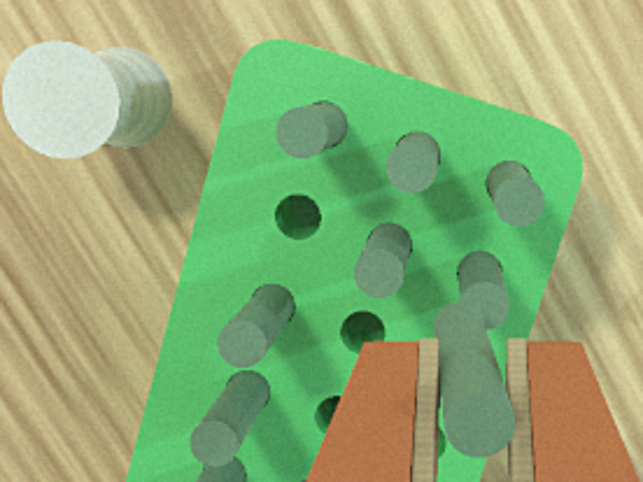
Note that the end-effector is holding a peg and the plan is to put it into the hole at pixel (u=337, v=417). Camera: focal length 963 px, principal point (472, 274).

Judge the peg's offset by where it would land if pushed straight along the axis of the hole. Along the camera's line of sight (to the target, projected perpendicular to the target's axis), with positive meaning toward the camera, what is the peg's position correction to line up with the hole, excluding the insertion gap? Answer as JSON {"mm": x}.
{"mm": -25}
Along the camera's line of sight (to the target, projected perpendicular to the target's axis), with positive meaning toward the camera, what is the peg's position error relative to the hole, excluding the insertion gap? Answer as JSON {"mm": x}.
{"mm": 25}
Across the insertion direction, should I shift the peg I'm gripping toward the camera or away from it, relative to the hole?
I should shift it away from the camera.
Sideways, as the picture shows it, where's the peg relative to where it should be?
Too far right
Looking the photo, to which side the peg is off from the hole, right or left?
Right
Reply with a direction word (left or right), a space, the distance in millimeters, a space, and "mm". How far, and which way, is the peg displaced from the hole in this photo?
right 14 mm
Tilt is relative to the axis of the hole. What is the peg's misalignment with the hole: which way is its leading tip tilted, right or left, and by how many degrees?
Left, 3 degrees
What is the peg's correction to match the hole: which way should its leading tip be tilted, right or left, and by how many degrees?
Right, 3 degrees
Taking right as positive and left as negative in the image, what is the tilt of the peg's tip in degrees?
-3°
